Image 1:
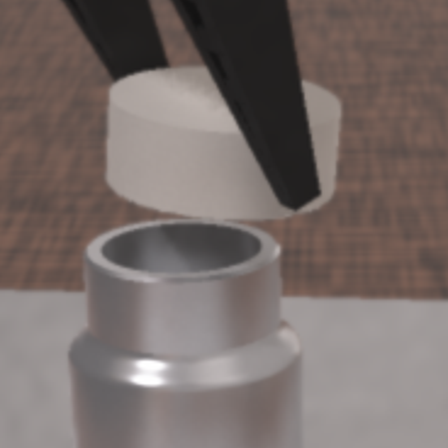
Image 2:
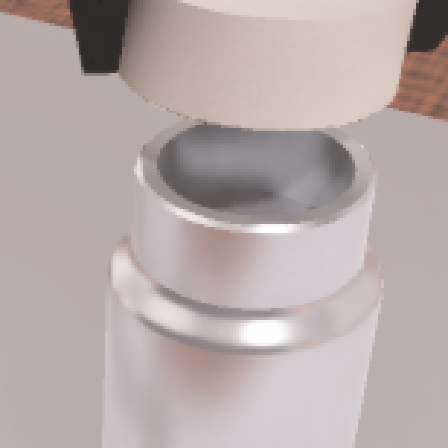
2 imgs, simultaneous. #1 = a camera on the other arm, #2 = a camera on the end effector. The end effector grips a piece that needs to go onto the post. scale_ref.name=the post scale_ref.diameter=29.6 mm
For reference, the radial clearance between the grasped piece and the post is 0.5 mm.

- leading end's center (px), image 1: (220, 183)
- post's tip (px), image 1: (181, 247)
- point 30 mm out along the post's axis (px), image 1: (174, 49)
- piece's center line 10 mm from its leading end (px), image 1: (224, 118)
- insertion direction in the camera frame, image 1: [0.02, 0.92, 0.40]
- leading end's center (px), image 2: (254, 72)
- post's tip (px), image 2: (255, 164)
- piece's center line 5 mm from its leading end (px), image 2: (260, 33)
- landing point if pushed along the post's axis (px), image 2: (247, 137)
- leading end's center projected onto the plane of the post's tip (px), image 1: (221, 240)
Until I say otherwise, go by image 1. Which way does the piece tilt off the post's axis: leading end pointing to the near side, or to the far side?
far side
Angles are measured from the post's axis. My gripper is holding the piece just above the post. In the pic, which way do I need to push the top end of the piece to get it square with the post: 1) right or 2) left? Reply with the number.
2
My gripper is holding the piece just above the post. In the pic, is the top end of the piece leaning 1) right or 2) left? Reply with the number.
1
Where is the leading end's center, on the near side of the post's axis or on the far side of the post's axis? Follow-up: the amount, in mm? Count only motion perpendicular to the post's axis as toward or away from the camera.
far side, 3 mm
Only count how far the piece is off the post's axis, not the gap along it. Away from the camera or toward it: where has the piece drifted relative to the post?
Away from it
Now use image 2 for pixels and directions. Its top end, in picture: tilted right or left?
right
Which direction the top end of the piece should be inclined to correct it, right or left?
It should be inclined to the left.
